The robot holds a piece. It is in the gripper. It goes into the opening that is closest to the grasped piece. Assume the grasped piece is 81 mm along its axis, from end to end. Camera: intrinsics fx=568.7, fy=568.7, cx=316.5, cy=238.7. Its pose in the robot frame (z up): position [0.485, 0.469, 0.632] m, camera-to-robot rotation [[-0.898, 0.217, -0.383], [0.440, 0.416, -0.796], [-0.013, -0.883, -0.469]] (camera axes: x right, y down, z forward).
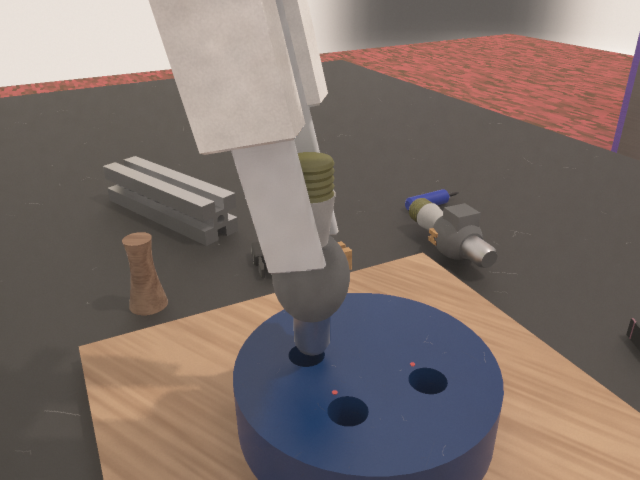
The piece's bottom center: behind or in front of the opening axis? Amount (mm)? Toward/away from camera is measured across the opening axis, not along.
behind, 1 mm
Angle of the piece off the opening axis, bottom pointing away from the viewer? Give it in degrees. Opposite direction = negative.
-1
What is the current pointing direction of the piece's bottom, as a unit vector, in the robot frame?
[0.01, 0.01, -1.00]
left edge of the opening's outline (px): [288, 355]
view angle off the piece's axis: 52°
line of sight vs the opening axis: 51°
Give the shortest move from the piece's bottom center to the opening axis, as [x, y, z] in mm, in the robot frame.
[2.5, -0.3, 0.0]
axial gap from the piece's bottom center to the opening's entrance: 4 mm
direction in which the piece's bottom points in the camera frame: [0.01, 0.89, 0.46]
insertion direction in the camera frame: [0.01, 0.88, 0.47]
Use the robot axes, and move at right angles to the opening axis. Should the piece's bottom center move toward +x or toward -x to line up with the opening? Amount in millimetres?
+x, 3 mm
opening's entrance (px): [306, 354]
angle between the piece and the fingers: 12°
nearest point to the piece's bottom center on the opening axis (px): [306, 347]
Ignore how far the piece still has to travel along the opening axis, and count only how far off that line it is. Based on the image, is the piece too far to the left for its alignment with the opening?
No
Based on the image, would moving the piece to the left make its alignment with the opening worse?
No
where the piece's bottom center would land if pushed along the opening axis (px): [312, 353]
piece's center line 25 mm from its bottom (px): [311, 295]
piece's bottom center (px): [312, 346]
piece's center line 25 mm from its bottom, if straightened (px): [311, 295]
